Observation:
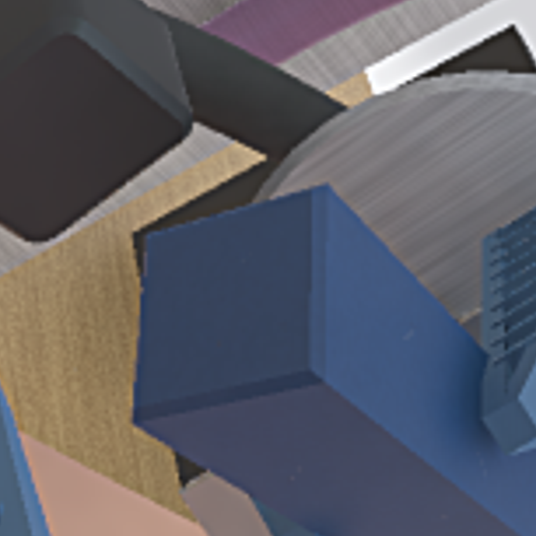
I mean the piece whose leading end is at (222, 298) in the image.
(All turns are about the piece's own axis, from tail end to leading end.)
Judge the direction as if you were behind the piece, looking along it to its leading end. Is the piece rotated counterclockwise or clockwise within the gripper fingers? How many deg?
counterclockwise, 18°
